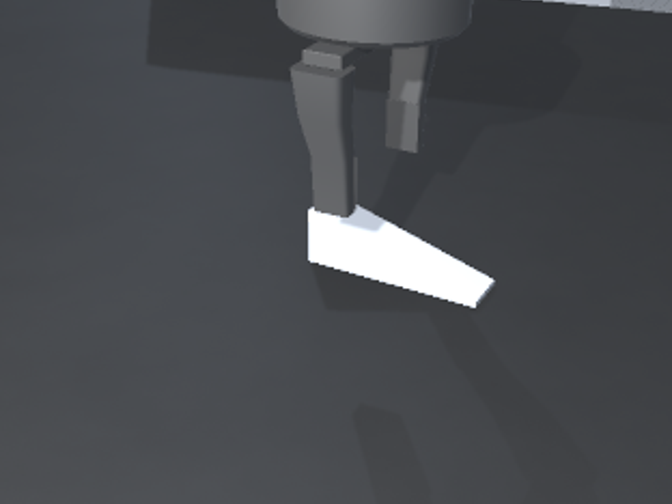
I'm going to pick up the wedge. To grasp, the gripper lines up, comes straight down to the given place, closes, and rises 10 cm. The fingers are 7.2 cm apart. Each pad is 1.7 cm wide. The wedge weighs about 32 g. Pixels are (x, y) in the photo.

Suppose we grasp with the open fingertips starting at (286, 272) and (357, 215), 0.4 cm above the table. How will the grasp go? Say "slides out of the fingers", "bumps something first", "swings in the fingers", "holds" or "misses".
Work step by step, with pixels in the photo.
Way in: clear.
The fingers overlap it by 2.4 cm from their tips.
Width at the pads: 2.3 cm
Once gripped, the pads press on it head-on.
Weight: about 32 g
Center of mass: (379, 250), 3.1 cm horizontally from the middle of where it's gripped
The pads can hold that.
Answer: holds
